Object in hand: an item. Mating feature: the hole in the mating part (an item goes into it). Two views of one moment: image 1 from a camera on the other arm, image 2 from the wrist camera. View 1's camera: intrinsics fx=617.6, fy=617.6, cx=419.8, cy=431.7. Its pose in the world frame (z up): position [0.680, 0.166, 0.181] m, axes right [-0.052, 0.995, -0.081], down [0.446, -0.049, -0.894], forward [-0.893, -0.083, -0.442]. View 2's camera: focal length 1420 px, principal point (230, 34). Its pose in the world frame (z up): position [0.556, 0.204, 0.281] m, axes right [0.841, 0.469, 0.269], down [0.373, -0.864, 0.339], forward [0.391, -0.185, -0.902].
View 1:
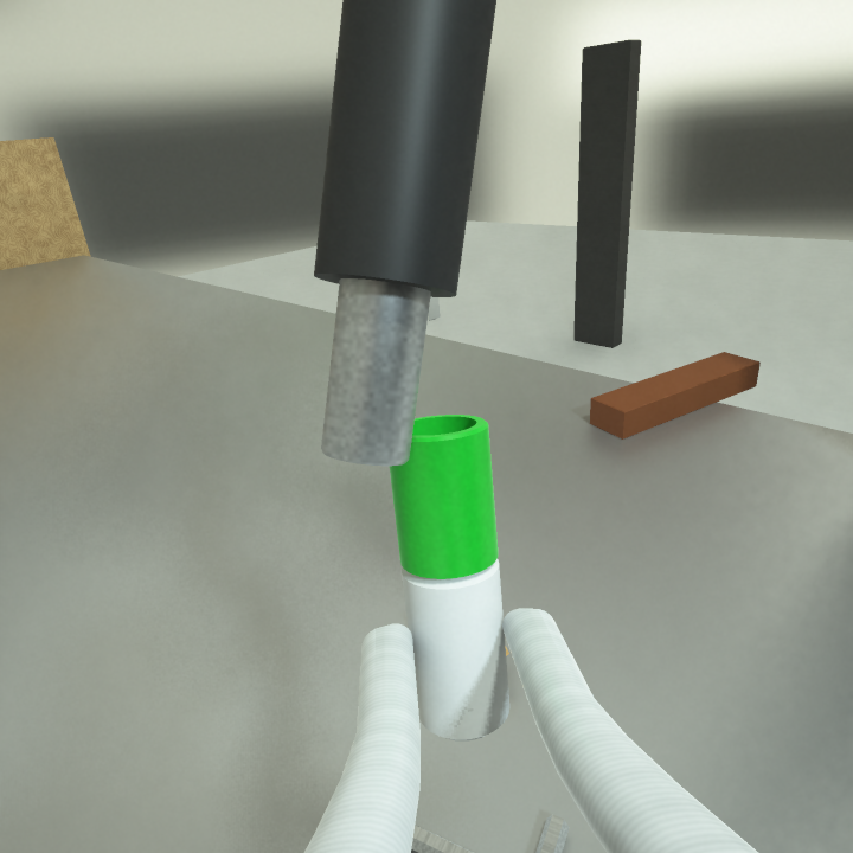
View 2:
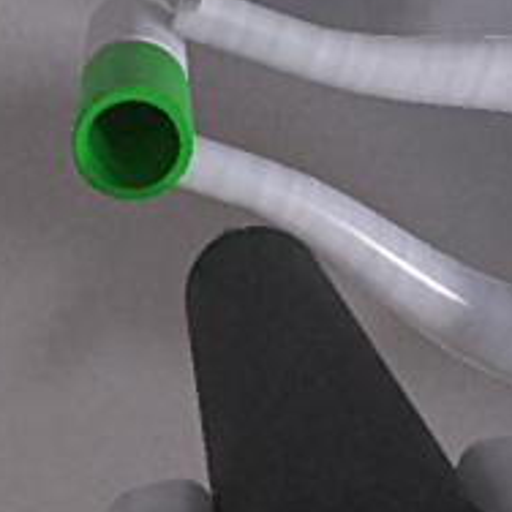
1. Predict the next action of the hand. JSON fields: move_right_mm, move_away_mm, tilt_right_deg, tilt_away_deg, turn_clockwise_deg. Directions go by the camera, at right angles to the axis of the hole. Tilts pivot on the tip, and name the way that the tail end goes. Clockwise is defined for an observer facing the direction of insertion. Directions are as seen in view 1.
{"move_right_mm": 8.3, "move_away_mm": 15.7, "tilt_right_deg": -13, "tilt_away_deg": -5, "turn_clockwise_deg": 0}
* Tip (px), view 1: (365, 456)
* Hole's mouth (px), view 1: (436, 425)
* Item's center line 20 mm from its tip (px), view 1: (389, 252)
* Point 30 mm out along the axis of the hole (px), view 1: (412, 170)
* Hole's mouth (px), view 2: (132, 145)
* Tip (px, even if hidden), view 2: (243, 264)
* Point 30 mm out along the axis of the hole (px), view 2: (130, 268)
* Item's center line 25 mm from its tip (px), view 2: (263, 316)
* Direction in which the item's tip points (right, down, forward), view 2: [-0.06, -0.03, 1.00]
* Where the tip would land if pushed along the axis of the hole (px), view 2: (242, 259)
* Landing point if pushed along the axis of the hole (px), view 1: (366, 467)

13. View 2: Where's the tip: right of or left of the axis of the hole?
Right

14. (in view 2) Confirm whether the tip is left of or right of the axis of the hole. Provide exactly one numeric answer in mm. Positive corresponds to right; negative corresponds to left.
10.8

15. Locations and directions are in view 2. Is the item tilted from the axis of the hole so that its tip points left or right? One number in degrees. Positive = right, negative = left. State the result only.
-1
